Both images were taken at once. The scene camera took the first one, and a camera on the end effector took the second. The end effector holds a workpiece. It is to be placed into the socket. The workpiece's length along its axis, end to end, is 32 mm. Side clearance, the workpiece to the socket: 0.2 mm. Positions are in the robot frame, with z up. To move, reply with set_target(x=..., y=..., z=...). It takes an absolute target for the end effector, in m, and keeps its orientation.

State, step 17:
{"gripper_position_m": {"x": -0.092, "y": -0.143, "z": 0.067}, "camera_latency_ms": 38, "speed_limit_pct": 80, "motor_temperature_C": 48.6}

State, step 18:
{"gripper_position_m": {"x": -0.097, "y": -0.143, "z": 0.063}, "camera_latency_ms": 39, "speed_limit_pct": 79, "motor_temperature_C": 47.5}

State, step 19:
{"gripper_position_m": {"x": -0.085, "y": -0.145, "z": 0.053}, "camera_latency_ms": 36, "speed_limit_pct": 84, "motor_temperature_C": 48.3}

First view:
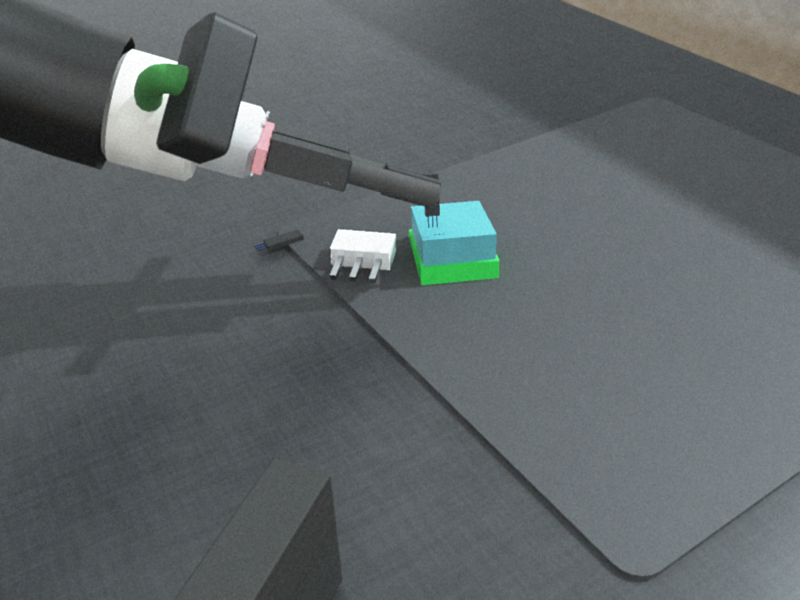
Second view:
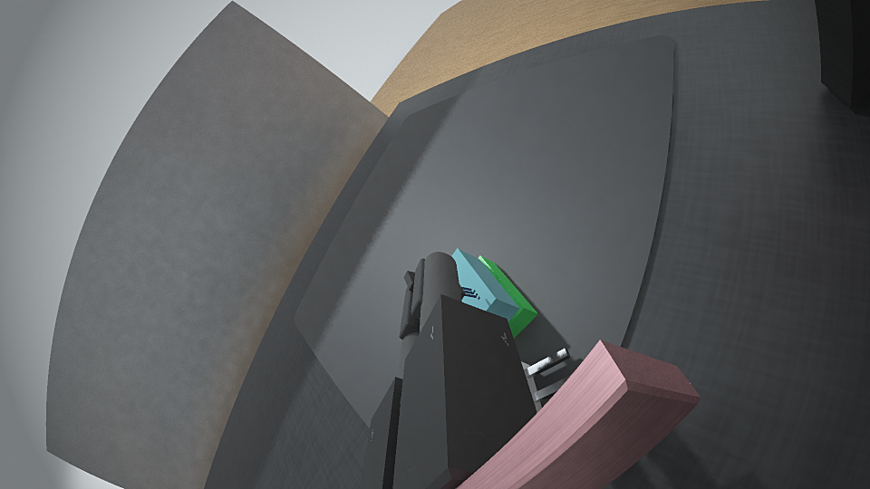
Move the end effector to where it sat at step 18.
set_target(x=-0.097, y=-0.143, z=0.063)
